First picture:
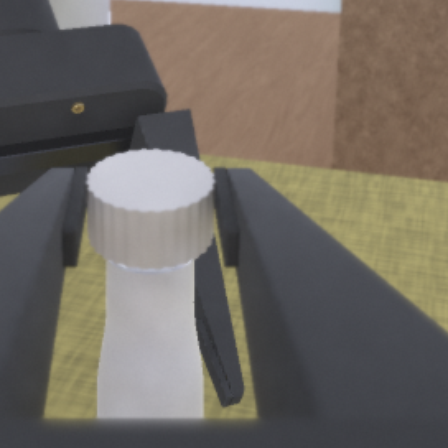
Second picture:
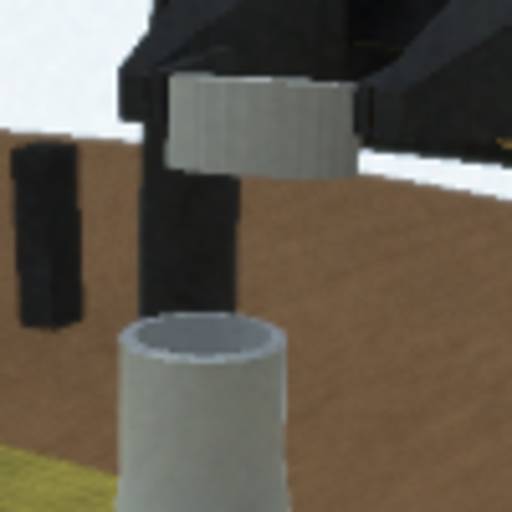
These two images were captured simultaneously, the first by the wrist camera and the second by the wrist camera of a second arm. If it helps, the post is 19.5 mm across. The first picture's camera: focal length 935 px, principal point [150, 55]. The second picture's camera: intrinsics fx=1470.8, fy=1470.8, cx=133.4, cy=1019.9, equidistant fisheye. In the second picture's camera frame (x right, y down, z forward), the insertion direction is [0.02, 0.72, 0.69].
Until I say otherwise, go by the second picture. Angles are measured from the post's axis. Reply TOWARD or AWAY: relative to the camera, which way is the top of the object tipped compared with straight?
AWAY
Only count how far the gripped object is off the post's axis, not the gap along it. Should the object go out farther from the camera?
No
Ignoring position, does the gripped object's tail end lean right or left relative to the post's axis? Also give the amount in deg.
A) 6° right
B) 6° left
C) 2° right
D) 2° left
C
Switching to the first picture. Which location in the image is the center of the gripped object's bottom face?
[150, 233]
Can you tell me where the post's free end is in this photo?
[150, 250]
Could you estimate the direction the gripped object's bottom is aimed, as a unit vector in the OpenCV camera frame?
[0.00, 0.93, 0.37]
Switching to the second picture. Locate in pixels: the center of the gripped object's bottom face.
[262, 169]
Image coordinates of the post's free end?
[203, 334]
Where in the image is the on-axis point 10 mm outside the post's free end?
[203, 252]
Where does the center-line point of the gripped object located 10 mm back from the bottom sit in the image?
[266, 93]
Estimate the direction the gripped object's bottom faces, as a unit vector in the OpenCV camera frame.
[-0.02, 0.79, 0.62]
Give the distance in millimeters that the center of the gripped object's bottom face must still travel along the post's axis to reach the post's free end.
15.9 mm
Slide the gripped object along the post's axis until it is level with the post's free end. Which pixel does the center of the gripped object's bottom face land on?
[261, 285]
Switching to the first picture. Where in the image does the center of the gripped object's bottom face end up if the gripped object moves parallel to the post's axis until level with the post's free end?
[150, 307]
